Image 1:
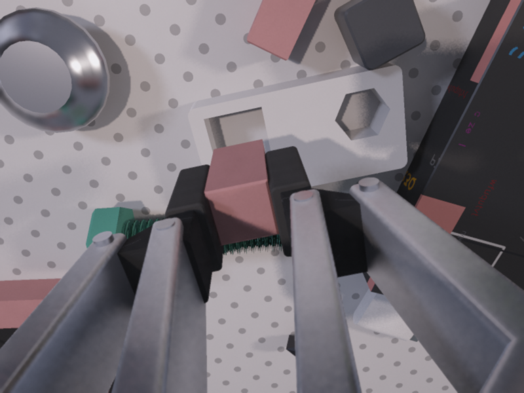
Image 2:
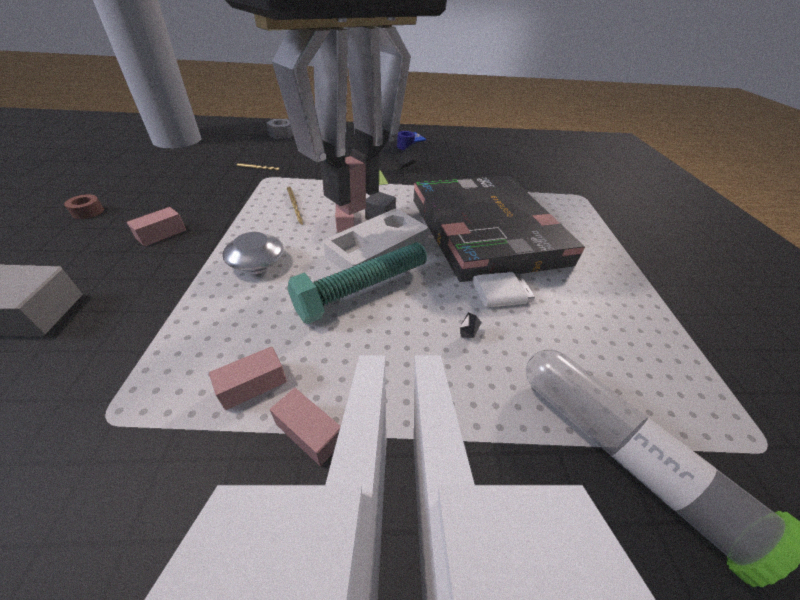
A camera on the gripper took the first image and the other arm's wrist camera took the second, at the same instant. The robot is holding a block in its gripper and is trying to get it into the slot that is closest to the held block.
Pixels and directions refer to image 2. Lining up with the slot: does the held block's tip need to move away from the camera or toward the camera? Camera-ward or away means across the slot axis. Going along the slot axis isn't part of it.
Toward
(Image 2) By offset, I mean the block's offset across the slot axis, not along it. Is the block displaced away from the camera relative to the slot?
Yes
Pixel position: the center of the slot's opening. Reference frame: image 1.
(239, 140)
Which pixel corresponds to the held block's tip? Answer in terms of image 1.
(243, 166)
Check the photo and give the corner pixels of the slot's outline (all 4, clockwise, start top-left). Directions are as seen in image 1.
(203, 119), (261, 106), (272, 161), (218, 172)
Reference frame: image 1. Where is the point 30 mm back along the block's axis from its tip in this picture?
(242, 203)
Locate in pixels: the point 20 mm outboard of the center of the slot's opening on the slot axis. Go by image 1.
(238, 156)
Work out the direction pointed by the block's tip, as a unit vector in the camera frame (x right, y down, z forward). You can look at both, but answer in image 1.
[-0.04, -0.42, 0.91]
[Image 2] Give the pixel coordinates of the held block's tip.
(350, 208)
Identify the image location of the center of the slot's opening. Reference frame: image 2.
(350, 241)
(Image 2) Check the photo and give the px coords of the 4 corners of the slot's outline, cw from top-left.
(330, 240), (353, 230), (370, 242), (348, 253)
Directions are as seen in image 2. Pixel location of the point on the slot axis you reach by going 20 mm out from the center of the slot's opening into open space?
(349, 221)
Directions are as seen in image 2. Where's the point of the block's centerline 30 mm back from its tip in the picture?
(349, 171)
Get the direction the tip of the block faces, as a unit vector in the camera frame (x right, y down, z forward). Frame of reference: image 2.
[-0.05, 0.72, 0.70]
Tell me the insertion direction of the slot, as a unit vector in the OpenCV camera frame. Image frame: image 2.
[-0.05, 0.72, 0.70]
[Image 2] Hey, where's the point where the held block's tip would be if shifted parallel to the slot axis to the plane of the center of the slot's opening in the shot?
(352, 240)
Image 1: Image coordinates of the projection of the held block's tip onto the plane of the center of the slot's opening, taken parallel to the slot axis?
(244, 139)
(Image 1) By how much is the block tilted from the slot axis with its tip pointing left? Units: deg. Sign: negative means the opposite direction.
0
